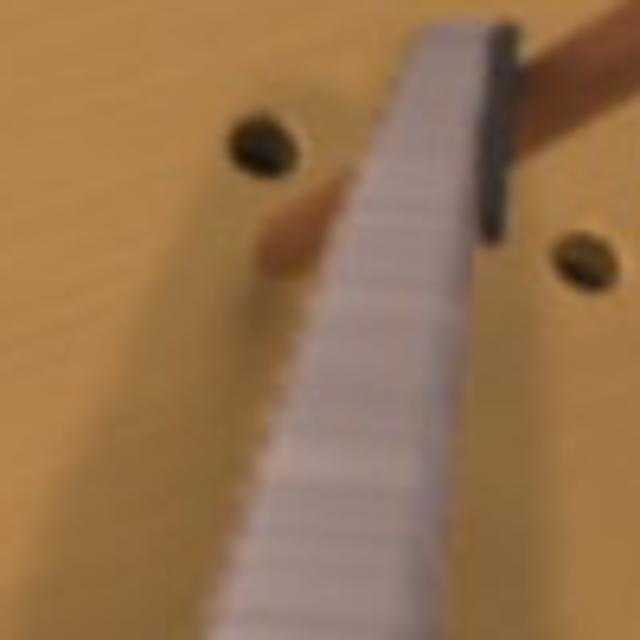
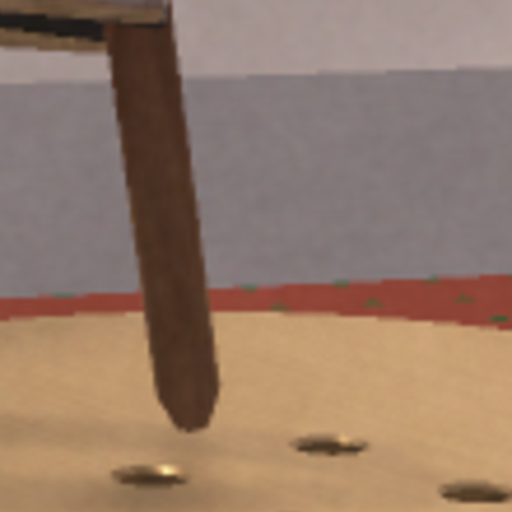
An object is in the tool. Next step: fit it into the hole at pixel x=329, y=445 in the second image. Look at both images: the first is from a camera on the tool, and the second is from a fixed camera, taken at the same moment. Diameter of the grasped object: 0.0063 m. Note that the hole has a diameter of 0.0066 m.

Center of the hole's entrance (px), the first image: (265, 144)
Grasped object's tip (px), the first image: (269, 259)
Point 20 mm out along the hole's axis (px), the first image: (321, 12)
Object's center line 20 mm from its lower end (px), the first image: (400, 184)
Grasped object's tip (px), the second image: (192, 421)
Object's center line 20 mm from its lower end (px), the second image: (167, 240)
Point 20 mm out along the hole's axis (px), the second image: (335, 240)
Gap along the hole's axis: 2.4 mm
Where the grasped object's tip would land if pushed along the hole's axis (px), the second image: (191, 446)
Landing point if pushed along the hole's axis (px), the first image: (263, 273)
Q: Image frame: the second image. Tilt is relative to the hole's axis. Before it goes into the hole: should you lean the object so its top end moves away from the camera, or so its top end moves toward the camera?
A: away
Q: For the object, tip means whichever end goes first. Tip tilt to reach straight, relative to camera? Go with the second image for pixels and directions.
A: 19° toward the camera.
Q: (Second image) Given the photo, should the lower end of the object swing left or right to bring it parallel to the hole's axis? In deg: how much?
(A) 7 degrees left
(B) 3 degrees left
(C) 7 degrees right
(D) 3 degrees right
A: A
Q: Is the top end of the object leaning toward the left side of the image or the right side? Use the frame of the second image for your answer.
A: Left side
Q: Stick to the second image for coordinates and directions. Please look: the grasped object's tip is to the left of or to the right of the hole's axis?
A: Left
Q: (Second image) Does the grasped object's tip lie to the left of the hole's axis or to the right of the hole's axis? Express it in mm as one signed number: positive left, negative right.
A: 13.2
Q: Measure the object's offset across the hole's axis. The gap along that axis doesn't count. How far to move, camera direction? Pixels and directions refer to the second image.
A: 1.7 mm away from the camera.
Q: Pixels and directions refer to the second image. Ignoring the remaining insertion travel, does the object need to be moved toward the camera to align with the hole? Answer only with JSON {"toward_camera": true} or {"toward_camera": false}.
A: {"toward_camera": false}
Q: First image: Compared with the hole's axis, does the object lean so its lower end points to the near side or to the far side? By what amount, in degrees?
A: 4 degrees to the far side
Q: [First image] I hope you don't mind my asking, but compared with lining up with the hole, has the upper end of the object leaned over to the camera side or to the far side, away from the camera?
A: Camera side
